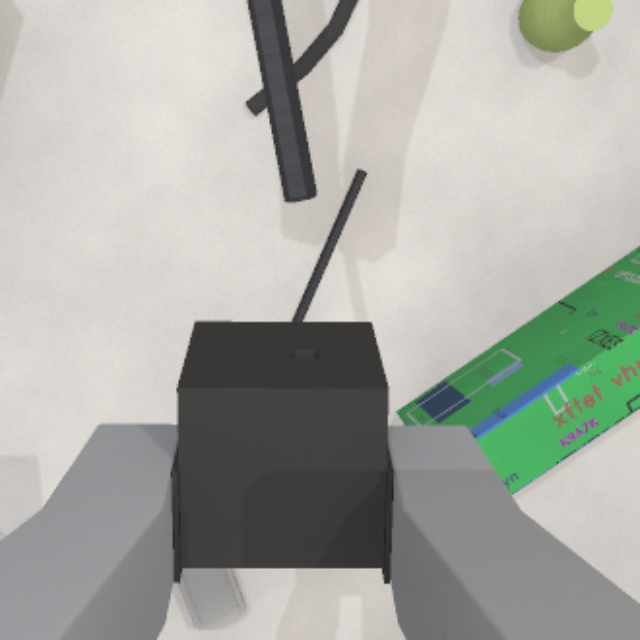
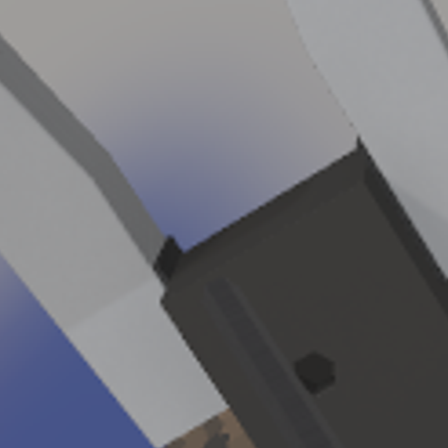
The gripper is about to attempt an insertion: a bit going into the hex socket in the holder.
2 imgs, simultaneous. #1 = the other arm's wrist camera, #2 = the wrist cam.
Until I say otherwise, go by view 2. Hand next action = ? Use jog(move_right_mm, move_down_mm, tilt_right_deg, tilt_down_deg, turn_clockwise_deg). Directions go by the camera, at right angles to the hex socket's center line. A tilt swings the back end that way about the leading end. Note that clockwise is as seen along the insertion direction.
jog(6.7, 12.8, -17, -6, -10)
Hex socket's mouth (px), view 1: x=305, y=354
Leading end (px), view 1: x=301, y=200
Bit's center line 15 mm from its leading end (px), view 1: x=273, y=47
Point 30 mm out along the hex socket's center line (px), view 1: x=307, y=85
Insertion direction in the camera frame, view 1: [-0.01, 0.94, 0.34]
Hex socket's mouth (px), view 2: x=314, y=374
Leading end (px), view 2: x=220, y=294
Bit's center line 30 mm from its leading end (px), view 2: x=302, y=425
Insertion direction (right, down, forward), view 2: [-0.01, -0.36, 0.93]
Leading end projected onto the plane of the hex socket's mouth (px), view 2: x=238, y=242
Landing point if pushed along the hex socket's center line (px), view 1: x=299, y=391
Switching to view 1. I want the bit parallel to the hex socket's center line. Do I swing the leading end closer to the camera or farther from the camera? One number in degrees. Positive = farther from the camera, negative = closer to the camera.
+14
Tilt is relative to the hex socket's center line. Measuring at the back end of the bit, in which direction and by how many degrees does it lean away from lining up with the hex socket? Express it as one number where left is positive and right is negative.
+11°
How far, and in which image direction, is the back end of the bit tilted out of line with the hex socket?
11° to the left
